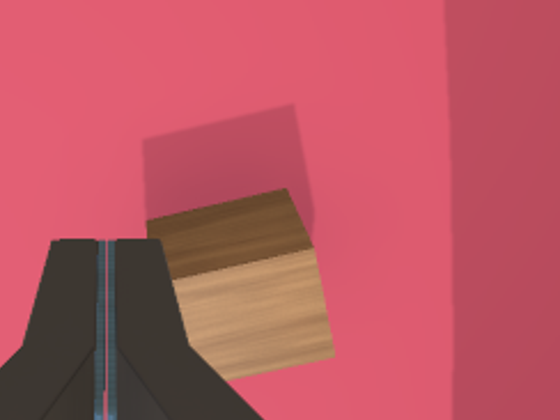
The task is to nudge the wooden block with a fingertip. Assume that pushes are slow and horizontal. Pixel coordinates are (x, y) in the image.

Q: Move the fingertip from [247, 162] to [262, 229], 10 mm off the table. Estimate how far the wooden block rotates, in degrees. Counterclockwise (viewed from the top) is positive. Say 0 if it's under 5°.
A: -15
